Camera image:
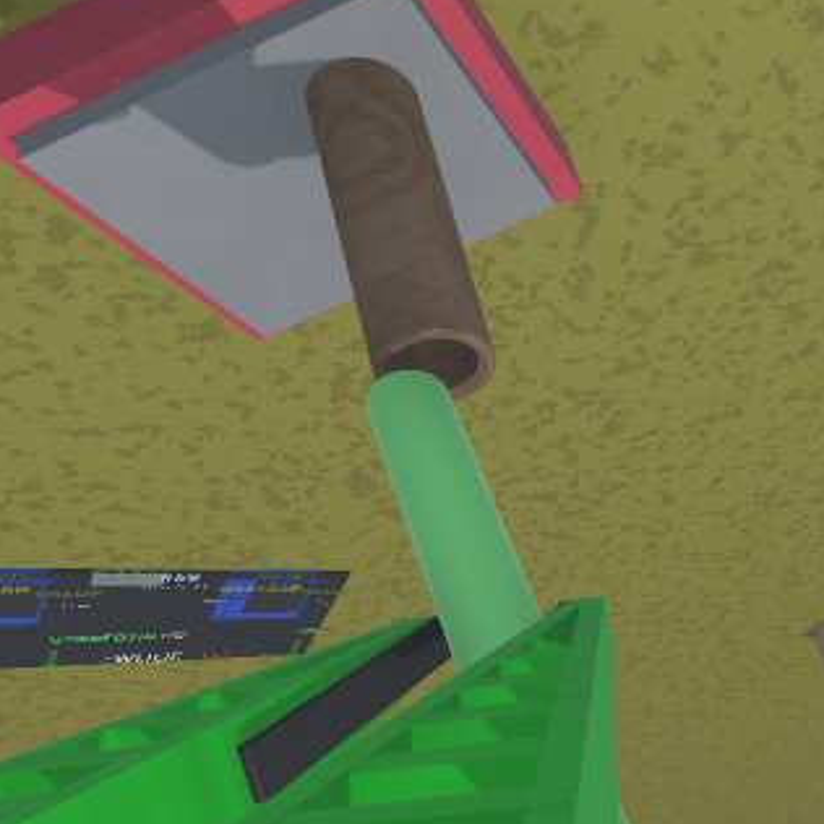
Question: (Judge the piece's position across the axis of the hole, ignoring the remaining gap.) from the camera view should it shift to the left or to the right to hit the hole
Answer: to the right
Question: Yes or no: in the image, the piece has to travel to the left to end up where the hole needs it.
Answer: No
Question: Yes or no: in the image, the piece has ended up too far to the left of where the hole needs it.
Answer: Yes
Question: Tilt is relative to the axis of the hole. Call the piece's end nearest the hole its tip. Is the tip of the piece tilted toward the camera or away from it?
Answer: away
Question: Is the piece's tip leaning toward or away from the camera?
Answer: It's leaning away from the camera.
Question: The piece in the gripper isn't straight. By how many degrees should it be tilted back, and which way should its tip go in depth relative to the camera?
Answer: 15°, tip toward the camera
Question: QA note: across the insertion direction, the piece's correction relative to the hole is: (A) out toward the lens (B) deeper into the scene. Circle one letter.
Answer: A
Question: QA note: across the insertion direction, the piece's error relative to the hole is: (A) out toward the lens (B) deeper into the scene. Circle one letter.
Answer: B
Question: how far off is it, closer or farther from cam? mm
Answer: farther, 4 mm
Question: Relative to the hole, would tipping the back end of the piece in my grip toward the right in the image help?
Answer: No
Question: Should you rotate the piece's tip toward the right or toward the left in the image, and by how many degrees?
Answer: Toward the right, 4°
